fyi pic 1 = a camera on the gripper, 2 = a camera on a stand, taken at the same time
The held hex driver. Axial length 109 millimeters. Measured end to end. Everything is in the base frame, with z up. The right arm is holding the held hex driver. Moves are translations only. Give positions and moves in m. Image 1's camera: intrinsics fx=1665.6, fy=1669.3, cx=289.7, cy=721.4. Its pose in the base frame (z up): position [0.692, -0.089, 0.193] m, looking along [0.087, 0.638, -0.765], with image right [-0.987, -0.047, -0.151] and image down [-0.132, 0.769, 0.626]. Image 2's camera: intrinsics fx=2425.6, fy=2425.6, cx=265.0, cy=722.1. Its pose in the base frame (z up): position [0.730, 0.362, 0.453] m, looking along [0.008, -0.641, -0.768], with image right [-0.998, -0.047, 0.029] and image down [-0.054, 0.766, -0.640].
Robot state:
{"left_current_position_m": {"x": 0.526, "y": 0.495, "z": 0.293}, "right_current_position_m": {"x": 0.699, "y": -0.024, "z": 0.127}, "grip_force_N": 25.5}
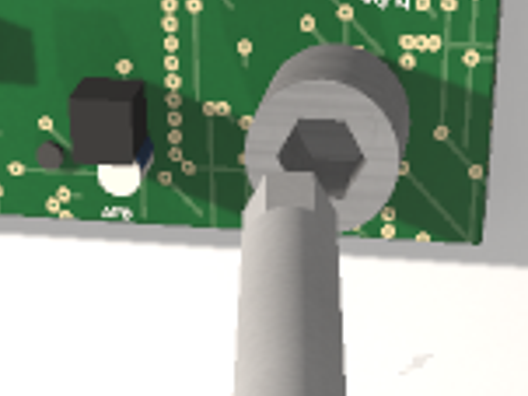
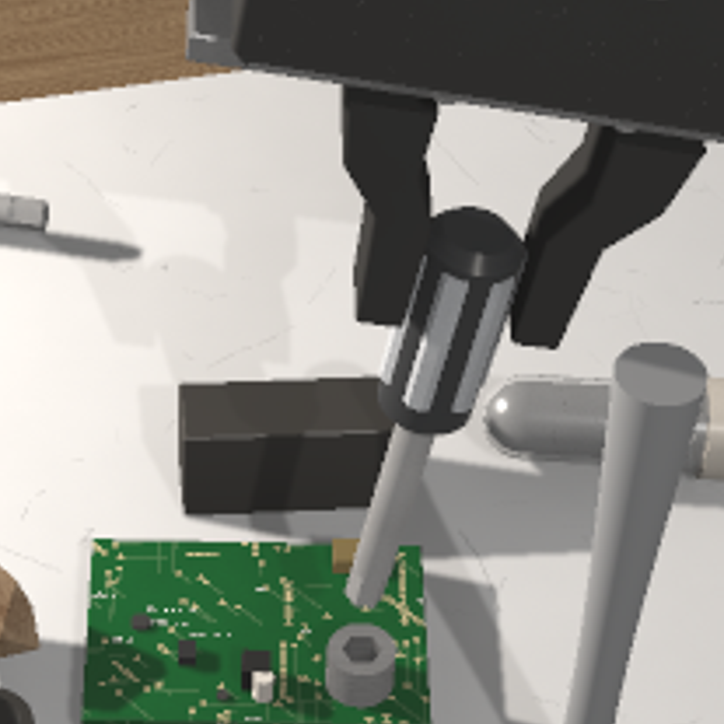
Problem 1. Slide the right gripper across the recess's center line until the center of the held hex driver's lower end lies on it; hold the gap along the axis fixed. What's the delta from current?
{"x": -0.001, "y": 0.001, "z": 0.000}
